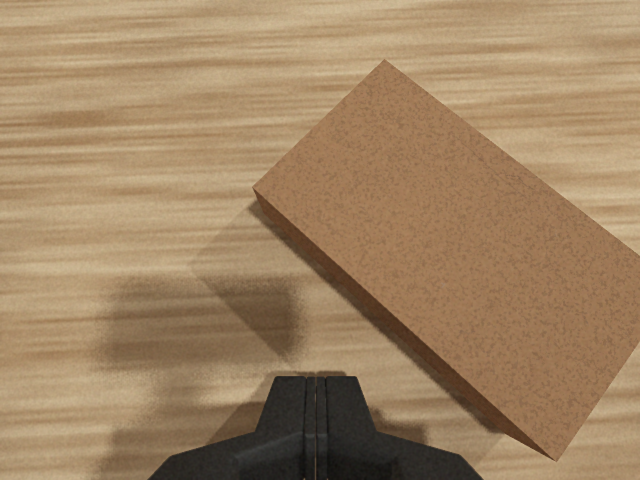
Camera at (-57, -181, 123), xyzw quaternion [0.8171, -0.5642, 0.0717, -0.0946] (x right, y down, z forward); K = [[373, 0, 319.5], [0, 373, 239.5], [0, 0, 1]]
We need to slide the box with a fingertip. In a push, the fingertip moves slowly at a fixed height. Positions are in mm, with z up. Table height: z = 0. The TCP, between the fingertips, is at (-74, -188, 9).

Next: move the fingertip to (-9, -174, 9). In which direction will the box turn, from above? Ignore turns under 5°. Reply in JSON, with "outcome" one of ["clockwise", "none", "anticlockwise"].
{"outcome": "clockwise"}

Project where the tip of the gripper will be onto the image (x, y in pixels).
(347, 182)

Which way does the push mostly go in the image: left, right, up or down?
up

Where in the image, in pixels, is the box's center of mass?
(444, 244)

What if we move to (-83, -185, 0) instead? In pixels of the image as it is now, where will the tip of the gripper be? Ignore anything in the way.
(295, 418)
